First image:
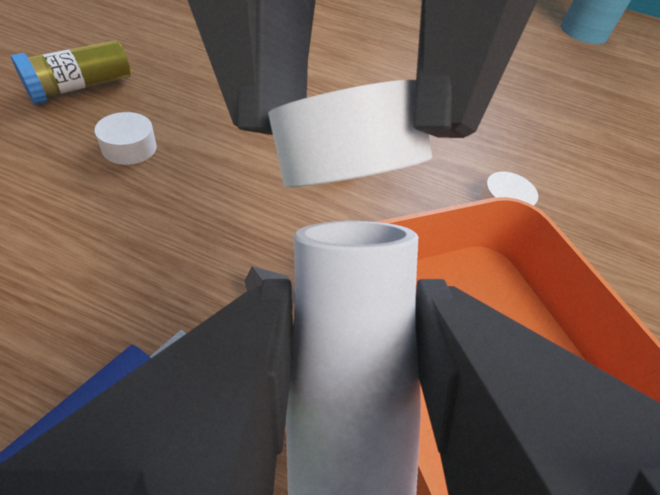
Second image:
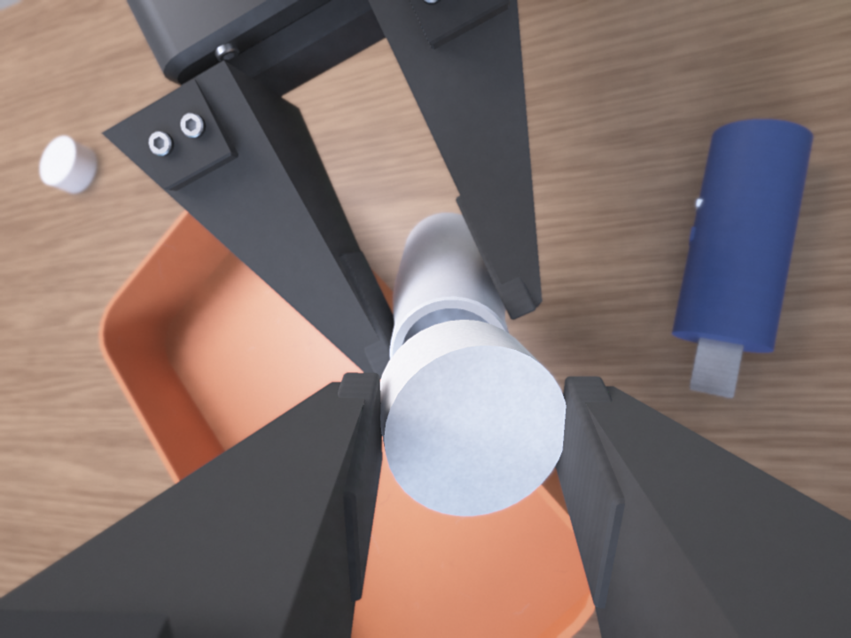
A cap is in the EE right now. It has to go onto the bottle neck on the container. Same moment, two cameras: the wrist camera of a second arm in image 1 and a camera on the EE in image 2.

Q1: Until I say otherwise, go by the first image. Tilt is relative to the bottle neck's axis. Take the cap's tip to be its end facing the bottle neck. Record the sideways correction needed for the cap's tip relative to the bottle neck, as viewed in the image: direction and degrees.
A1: Left, 11°
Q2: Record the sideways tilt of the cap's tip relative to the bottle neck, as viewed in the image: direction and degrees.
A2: Right, 11°
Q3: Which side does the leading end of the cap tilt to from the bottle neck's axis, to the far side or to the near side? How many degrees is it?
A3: Near side, 1 deg
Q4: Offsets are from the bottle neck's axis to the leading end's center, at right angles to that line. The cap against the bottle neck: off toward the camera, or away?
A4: away
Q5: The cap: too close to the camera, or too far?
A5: Too far
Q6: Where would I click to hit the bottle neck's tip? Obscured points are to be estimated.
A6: (355, 232)
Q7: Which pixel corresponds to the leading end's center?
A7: (356, 172)
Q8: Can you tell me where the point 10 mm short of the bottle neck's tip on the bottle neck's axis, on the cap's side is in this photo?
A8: (356, 185)
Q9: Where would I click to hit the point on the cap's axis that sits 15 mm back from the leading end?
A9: (344, 100)
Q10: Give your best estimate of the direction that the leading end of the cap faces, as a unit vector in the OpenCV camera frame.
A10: [0.19, 0.96, 0.22]
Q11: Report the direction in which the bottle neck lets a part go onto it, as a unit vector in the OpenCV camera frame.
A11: [0.00, 0.97, 0.25]
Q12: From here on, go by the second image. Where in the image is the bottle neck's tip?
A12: (451, 356)
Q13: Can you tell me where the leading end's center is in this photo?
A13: (459, 397)
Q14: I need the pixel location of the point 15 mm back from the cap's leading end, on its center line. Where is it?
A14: (477, 433)
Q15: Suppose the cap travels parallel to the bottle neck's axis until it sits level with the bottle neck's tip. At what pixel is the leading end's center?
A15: (457, 370)
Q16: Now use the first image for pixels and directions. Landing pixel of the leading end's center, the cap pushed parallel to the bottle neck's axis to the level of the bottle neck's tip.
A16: (356, 228)
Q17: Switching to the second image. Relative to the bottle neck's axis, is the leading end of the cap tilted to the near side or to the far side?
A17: Far side
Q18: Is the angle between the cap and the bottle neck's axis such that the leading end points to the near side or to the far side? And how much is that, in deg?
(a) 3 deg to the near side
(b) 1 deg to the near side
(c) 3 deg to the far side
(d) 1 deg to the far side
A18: c
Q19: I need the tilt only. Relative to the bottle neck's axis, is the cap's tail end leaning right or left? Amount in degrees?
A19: Right, 11 deg
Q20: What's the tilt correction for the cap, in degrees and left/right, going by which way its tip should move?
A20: 11° right
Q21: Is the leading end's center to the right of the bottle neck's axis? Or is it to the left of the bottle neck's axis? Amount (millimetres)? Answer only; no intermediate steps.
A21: Right, 1.1 mm
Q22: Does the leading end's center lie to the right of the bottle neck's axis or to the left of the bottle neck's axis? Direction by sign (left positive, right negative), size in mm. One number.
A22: -1.1
